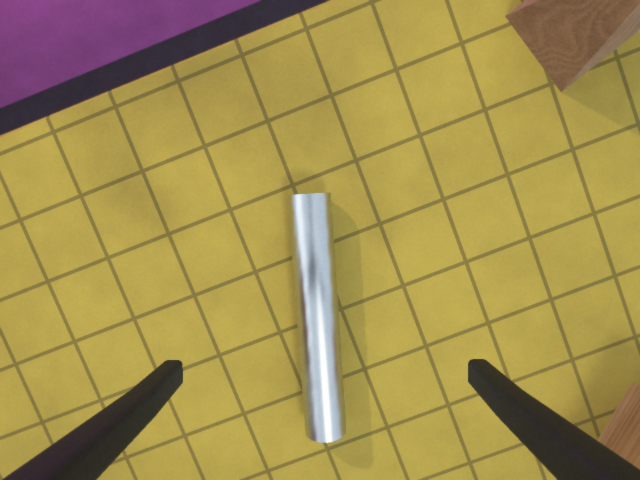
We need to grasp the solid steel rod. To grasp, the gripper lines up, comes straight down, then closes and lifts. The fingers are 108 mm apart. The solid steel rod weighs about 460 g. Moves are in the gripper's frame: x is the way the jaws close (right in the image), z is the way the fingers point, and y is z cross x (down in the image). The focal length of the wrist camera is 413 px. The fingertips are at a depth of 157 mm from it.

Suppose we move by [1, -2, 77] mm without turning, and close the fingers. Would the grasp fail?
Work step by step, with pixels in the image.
Open fingertips: [231, 314] and [422, 313]
Their height above the table: 10 mm
Way in: clear.
The fingers overlap it by 13 mm from their tips.
Width at the pads: 23 mm
Once gripped, the pads press on it head-on.
Weight: about 460 g
Center of mass: [317, 315], 0 mm horizontally from the middle of where it's gripped
The pads can hold that.
Answer: No

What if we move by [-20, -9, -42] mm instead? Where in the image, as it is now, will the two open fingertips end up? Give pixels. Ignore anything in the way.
[58, 404] and [448, 403]

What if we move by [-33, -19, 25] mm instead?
[125, 308] and [372, 307]
